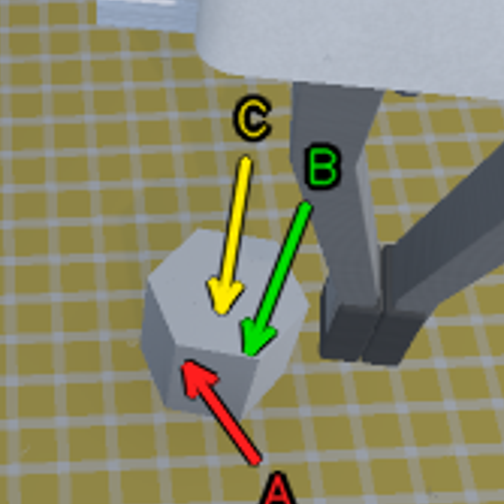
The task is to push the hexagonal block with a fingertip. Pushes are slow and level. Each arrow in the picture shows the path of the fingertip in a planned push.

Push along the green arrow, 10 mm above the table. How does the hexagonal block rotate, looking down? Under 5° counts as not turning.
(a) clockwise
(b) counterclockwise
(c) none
a
